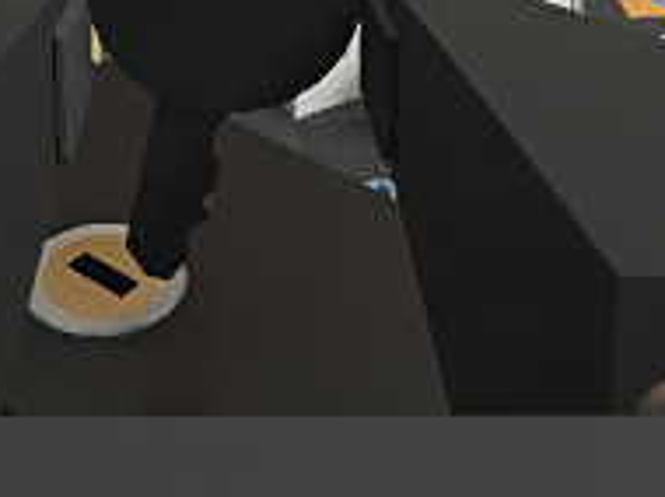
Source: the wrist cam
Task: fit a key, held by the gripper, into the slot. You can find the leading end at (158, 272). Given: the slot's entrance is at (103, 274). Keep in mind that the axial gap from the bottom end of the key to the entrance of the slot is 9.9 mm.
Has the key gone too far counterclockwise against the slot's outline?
Yes
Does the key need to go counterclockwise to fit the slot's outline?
No
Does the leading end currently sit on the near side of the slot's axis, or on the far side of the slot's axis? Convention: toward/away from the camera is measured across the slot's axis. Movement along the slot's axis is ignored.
near side
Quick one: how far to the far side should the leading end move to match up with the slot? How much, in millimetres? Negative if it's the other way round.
11.3
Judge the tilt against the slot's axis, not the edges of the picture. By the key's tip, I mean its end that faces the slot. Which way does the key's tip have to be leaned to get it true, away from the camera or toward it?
Away
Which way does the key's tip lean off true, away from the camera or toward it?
Toward
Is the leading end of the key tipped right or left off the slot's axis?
left
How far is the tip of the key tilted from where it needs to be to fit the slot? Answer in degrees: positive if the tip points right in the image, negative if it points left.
-13°
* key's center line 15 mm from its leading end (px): (187, 148)
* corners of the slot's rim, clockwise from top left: (66, 266), (85, 252), (140, 283), (121, 298)
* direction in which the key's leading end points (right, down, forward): [-0.22, 0.91, 0.35]
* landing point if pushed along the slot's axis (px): (160, 339)
